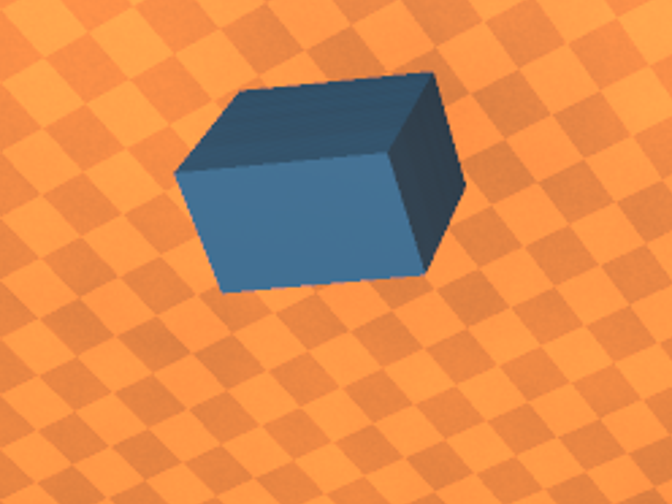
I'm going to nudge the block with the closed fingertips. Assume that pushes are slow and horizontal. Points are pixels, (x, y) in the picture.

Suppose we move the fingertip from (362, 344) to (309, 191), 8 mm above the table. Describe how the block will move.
It slides, and turns clockwise by about 20° (seen from above).
